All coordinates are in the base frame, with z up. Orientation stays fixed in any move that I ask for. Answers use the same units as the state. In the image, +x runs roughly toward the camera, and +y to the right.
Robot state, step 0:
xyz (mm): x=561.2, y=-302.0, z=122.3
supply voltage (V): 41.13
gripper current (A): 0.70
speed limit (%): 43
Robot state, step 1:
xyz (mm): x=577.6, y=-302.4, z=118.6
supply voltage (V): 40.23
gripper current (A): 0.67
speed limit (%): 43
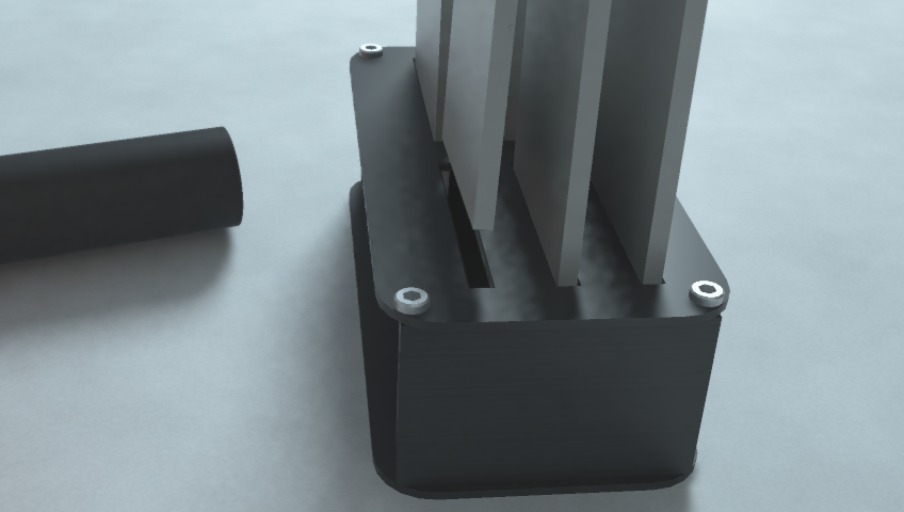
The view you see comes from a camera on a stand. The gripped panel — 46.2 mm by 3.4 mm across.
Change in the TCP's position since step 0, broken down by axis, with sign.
x=16.4, y=-0.4, z=-3.7

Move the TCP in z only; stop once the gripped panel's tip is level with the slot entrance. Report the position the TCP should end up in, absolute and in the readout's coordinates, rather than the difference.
x=577.6, y=-302.4, z=109.8
